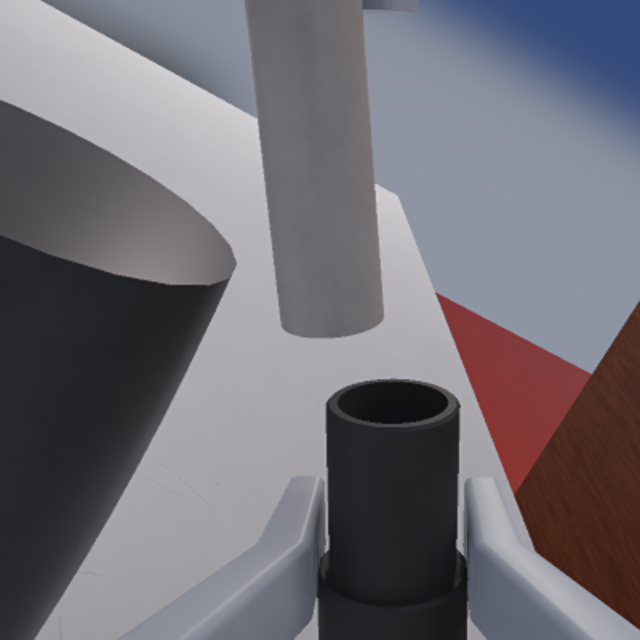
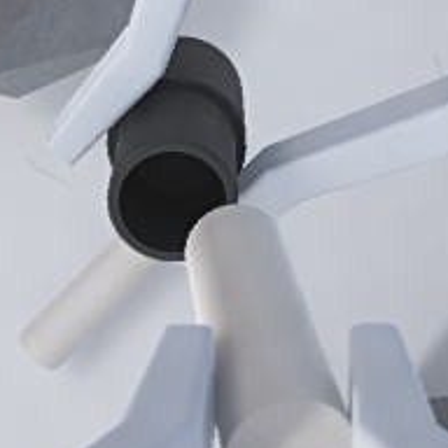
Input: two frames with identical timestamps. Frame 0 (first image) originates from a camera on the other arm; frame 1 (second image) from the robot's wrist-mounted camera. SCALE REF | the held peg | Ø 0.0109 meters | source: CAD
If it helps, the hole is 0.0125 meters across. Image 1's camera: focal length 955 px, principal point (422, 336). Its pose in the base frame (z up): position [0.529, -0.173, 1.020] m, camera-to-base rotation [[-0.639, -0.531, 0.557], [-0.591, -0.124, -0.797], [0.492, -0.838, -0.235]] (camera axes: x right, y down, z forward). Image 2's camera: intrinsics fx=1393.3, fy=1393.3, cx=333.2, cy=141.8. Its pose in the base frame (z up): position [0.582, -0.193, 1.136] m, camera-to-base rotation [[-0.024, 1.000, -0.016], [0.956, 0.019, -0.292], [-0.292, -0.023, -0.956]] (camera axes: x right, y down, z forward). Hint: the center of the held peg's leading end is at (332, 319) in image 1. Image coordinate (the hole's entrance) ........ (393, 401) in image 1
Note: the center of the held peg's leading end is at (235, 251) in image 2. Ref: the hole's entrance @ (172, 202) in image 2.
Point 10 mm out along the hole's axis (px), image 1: (393, 316)
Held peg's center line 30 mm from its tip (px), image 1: (305, 19)
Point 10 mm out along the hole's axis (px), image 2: (170, 234)
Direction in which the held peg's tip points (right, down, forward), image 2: [-0.17, -0.31, 0.94]
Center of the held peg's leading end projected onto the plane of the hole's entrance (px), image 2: (234, 215)
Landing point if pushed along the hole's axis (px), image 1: (334, 414)

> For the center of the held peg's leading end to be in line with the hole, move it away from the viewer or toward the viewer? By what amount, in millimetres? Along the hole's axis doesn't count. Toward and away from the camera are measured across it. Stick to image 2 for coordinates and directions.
Toward, 1.5 mm

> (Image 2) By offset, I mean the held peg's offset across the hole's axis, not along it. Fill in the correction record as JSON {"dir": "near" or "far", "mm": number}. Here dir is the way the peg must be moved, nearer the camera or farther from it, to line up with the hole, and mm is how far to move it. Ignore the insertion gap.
{"dir": "near", "mm": 1.5}

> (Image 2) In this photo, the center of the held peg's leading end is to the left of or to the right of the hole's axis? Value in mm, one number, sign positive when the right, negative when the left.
+7.1

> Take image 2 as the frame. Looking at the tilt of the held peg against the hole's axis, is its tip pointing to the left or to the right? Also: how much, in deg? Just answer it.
Left, 5 deg
